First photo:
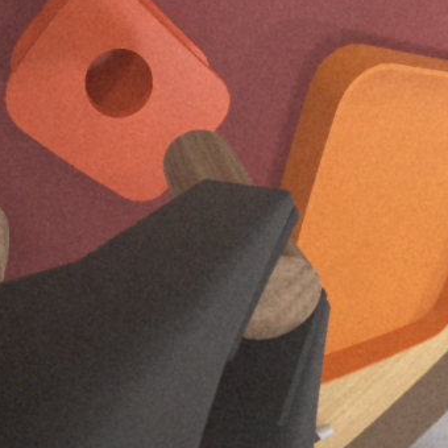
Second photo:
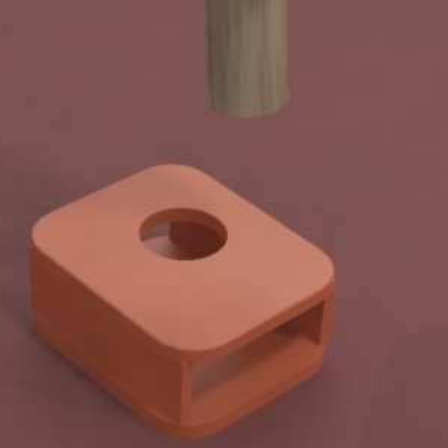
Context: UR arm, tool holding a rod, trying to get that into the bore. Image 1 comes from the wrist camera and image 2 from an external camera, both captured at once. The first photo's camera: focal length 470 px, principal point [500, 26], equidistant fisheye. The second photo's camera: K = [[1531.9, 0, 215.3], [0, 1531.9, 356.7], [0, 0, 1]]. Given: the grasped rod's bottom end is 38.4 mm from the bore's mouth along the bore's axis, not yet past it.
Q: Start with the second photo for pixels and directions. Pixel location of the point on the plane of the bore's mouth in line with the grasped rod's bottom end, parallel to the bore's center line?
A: [237, 244]
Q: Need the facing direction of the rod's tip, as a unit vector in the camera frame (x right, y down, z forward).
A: [0.03, 0.82, 0.56]
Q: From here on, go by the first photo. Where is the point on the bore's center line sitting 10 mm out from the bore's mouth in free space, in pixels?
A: [124, 101]
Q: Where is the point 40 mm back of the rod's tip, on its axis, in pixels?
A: [261, 282]
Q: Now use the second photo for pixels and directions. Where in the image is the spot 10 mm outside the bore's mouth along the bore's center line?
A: [184, 197]
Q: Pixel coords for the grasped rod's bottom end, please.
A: [247, 99]
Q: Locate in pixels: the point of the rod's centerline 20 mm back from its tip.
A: [245, 10]
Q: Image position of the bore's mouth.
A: [183, 233]
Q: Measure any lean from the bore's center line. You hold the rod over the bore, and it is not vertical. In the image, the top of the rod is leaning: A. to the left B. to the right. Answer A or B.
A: A
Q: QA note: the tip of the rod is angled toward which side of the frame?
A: Right
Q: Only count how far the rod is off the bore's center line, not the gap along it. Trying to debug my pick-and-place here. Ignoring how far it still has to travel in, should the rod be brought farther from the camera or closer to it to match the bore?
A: Farther
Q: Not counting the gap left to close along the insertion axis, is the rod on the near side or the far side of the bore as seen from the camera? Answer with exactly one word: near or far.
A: near
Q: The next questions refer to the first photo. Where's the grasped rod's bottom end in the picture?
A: [199, 164]
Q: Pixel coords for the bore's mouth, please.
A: [119, 84]
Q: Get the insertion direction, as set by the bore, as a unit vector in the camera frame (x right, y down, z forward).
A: [-0.75, -0.33, 0.57]
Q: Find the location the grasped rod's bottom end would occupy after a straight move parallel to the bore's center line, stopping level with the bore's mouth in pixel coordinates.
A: [161, 88]
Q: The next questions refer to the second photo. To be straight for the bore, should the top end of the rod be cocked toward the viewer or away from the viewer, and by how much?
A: Toward the viewer, 6°
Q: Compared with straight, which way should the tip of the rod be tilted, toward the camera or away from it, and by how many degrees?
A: Away from the camera, 6°
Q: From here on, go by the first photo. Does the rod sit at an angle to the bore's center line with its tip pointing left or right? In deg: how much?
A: right, 3°
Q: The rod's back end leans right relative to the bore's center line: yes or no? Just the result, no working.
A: no
